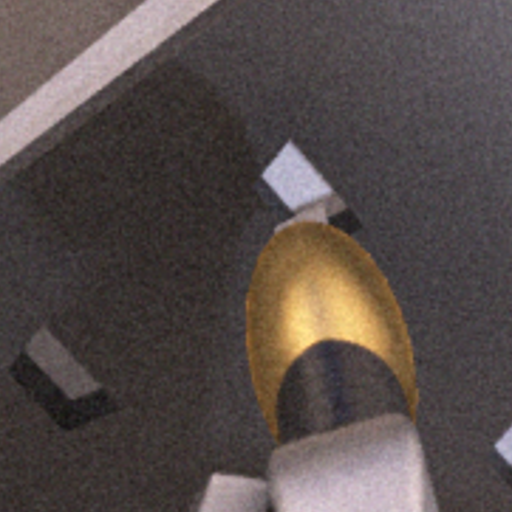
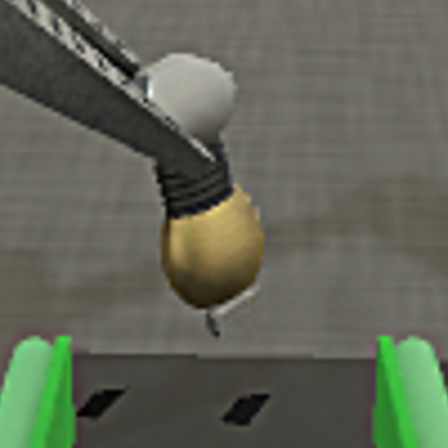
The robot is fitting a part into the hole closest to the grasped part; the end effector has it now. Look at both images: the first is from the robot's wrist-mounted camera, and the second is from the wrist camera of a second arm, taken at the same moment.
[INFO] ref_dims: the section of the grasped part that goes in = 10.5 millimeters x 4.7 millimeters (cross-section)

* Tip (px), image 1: (310, 257)
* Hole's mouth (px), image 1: (304, 202)
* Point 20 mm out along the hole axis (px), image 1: (314, 292)
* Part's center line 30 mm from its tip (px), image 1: (352, 460)
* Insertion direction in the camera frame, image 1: [-0.09, -0.24, 0.97]
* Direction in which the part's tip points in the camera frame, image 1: [-0.14, -0.29, 0.95]
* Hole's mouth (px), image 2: (245, 409)
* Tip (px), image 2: (234, 324)
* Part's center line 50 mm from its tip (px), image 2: (164, 66)
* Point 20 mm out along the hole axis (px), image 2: (222, 311)
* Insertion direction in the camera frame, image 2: [0.20, 0.89, 0.41]
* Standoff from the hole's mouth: 0.017 m
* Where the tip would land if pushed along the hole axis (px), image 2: (252, 405)
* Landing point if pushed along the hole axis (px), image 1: (302, 186)

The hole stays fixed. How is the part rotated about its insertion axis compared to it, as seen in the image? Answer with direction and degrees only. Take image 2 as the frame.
clockwise 24.0 degrees

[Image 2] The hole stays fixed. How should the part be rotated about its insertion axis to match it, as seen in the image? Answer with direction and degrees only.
counterclockwise 24.0 degrees

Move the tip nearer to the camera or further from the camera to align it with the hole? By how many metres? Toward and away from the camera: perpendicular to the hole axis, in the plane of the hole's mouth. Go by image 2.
Nearer, 0.001 m

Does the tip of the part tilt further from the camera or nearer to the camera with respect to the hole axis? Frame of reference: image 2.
Further

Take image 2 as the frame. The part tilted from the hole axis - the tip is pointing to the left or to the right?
Right

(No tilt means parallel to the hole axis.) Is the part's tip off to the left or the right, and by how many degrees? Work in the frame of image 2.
The right, 2.0°

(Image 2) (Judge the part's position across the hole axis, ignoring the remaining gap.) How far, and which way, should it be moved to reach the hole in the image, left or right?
1 mm left

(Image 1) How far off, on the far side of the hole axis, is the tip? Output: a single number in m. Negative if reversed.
-0.002

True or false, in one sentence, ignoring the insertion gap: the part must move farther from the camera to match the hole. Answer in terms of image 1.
True, it must move farther from the camera.
